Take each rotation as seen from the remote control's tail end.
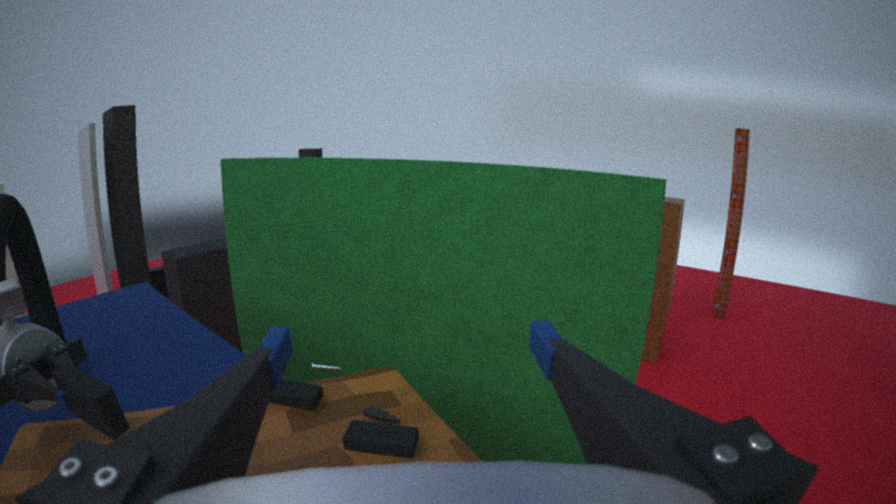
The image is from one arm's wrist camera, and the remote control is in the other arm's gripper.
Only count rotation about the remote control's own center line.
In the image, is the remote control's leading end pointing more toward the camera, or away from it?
Toward
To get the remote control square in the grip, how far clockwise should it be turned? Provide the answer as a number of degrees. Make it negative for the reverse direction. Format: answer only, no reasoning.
-4
